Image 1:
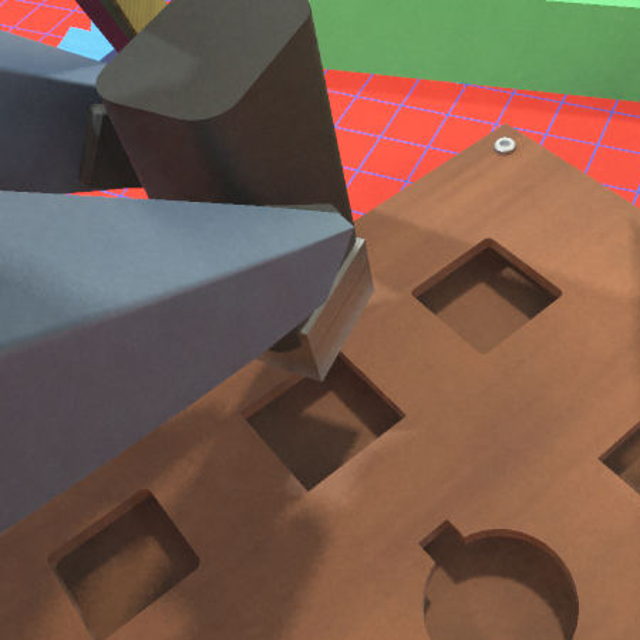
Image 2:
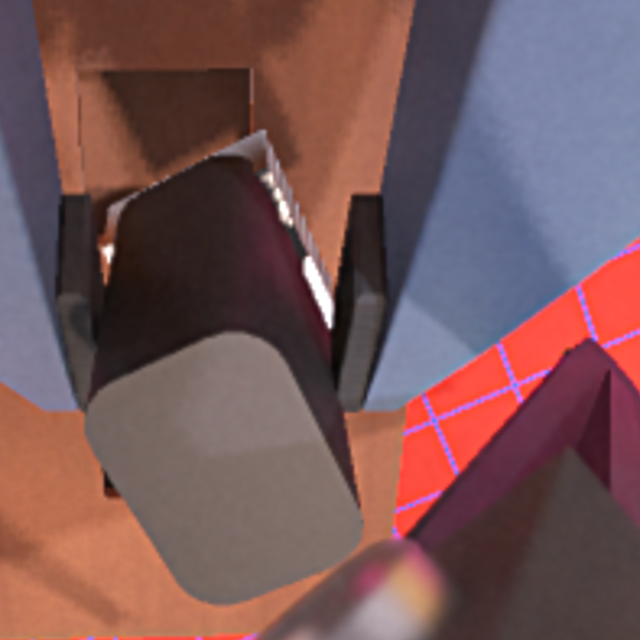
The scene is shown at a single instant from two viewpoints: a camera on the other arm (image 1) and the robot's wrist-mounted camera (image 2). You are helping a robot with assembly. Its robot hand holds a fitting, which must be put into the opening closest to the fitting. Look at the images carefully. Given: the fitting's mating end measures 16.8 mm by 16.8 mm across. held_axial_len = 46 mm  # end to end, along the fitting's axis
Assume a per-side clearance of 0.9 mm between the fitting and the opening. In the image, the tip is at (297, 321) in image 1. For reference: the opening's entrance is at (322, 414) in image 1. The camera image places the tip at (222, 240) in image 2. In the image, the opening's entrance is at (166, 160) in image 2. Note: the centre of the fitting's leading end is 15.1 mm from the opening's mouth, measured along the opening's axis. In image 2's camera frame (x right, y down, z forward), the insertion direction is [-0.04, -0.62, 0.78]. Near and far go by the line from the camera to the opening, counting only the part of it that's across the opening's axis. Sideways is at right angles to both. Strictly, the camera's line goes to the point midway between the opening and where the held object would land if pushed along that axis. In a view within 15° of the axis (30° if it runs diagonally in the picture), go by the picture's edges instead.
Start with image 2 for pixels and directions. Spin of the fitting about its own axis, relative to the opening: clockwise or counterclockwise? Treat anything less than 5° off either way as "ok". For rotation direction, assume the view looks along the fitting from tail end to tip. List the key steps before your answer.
Across its tip, its midline runs from (153, 274) to (294, 206)
Matched to the opening, that would run from (144, 240) to (301, 240)
So it's rolled about 26° counterclockwise
Answer: Counterclockwise
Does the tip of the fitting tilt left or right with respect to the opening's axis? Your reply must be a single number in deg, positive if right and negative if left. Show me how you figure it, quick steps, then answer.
Tip at (222, 240)
30 mm back along its center line: (225, 378)
If it were straight, that would be at (238, 378)
The difference has a component of 12.9 px left
At about 12.16 px/mm, that's 12.9 / 12.16 = 1.1 mm
Its tail end leans asin(1.1 / 30) = 2° that way, so its tip points right
Answer: 2
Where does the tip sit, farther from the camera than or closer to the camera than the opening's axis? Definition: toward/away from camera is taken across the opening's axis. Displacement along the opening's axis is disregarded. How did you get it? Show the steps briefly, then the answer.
Image 2: tip at (222, 240), opening at (166, 160)
Image 1: tip at (297, 321), opening at (322, 414)
Let g be the gap along the axis, d the offset away from image 2's camera, and s the offset to the right in image 2
s ≈ 5.3 mm
In image 2 it looks 7.7 mm out along the axis: 0.3 g + 0.95 d - 0.06 s = 7.7
In image 1 it looks 13.7 mm out along the axis: 0.56 g + 0.32 d + 0.77 s = 13.7
Solving: g = 15.1 mm, d = 3.7 mm
Answer: Farther
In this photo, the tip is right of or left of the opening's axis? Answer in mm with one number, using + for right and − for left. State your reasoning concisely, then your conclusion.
Tip at (222, 240), opening at (166, 160)
Gap along the axis ≈ 15.1 mm
Pushed straight in, it lands at (217, 189)
Its miss has a component of 48.3 px right
Scale that way ≈ 9.04 px/mm
Offset = 48.3 / 9.04 = 5.3 mm
Answer: 5.3
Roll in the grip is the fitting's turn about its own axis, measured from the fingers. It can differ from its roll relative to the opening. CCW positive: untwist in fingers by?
-26°
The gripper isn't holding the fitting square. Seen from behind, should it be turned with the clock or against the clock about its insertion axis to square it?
It should be turned with the clock.
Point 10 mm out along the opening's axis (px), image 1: (308, 377)
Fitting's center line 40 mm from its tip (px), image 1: (222, 91)
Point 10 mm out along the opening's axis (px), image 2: (167, 191)
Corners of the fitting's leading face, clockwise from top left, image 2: (116, 205), (260, 132), (325, 274), (188, 338)
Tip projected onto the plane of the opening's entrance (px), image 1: (318, 380)
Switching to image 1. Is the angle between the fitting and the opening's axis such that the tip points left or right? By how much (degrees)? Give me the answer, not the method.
Left, 1°
